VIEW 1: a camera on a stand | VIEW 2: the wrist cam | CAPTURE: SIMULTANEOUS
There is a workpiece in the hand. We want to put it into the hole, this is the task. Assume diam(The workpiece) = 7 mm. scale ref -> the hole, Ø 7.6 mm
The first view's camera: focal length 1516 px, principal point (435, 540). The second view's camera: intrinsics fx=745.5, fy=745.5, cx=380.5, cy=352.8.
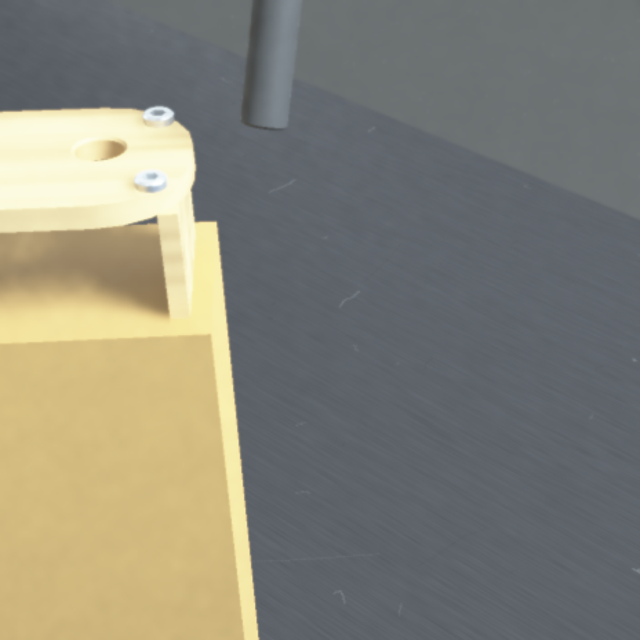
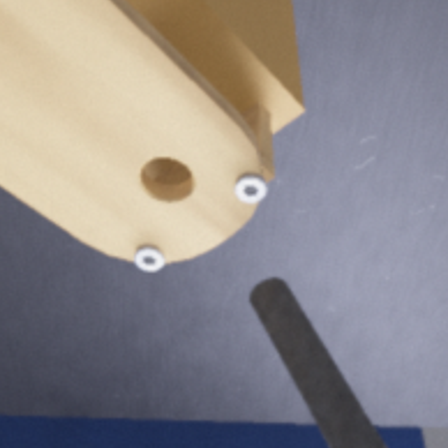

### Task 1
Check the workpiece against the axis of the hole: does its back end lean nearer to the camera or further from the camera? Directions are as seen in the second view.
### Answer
nearer

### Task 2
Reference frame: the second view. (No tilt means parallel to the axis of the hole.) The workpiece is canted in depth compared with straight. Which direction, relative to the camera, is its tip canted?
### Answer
Away from the camera

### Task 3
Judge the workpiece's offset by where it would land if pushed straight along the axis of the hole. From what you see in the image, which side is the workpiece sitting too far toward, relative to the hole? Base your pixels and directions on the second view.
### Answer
The right

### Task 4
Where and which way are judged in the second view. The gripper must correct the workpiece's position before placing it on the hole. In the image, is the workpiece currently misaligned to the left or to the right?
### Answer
To the right

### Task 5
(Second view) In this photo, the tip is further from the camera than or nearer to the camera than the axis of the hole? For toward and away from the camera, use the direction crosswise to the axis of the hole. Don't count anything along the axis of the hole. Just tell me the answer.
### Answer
further

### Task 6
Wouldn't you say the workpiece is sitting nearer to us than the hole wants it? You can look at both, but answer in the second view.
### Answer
No

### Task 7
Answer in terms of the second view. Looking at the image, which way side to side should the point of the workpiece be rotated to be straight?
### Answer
Right
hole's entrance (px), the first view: (99, 148)
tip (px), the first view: (263, 126)
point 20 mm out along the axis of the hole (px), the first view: (79, 17)
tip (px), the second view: (268, 292)
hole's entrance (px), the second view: (166, 180)
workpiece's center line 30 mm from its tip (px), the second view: (344, 423)
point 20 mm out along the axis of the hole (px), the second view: (159, 275)
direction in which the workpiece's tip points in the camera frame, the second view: [-0.46, -0.68, 0.57]
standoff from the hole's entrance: 3.6 mm
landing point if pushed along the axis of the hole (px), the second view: (267, 277)
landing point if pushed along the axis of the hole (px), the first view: (265, 148)

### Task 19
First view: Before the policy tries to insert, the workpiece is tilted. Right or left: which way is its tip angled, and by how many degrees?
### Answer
Left, 11.8 degrees

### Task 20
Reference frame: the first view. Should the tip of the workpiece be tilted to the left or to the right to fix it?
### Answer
The tip should be tilted to the right.
